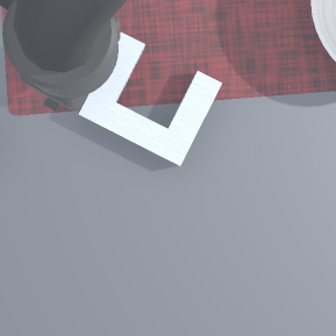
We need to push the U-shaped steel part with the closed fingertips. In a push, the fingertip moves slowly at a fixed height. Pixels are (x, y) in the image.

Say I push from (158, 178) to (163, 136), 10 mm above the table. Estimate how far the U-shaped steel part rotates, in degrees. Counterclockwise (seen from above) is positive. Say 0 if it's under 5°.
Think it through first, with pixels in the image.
In the image, it goes mostly up.
The center of mass is at (146, 106).
The push's line passes right of the center of mass.
Pushing up, right of the center of mass, turns it counterclockwise.
Answer: 8
